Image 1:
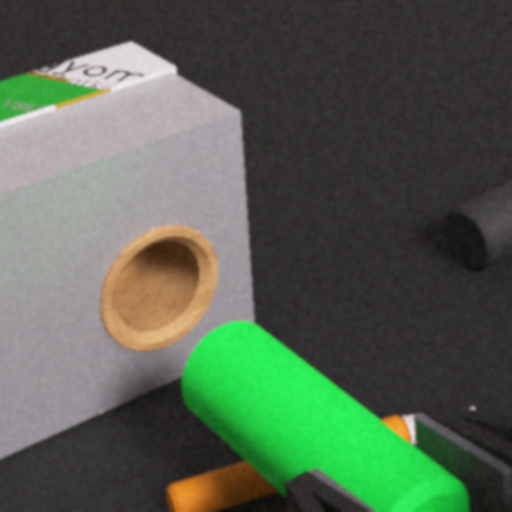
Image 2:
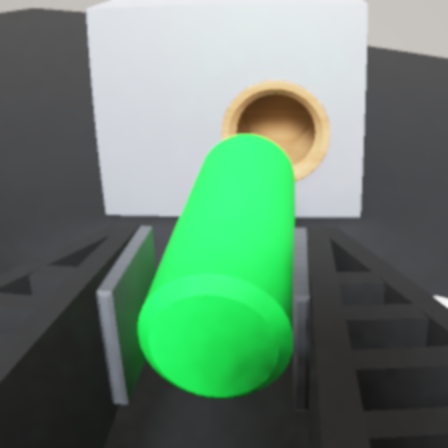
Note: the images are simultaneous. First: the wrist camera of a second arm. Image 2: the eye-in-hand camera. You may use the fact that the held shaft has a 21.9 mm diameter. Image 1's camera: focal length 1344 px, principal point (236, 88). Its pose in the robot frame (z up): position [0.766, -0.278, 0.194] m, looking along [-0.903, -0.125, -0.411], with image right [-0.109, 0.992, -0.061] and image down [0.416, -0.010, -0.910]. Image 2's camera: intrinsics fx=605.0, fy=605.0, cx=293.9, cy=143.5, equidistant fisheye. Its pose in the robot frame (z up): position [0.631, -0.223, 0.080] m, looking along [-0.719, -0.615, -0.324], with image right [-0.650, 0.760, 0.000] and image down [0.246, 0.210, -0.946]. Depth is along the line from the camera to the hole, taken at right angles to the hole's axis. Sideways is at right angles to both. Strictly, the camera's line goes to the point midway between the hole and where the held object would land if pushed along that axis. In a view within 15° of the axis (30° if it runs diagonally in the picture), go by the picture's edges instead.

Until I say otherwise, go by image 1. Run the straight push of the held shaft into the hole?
Not yet. Shift the held shaft 4 mm up in the image and 3 mm away from the camera. Then slide it straight in.
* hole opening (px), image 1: (162, 290)
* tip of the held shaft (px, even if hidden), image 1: (221, 364)
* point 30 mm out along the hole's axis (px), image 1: (236, 350)
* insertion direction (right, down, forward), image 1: [-0.56, -0.31, 0.77]
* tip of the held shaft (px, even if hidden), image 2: (248, 176)
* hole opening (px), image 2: (275, 134)
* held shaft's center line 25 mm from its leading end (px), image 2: (238, 223)
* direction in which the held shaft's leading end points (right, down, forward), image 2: [0.00, -0.32, 0.95]
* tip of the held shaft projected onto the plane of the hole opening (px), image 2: (256, 133)
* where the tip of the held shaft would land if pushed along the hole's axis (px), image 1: (141, 297)

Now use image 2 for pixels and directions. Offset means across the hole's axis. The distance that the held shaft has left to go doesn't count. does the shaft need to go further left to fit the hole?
no

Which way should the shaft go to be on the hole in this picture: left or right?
right
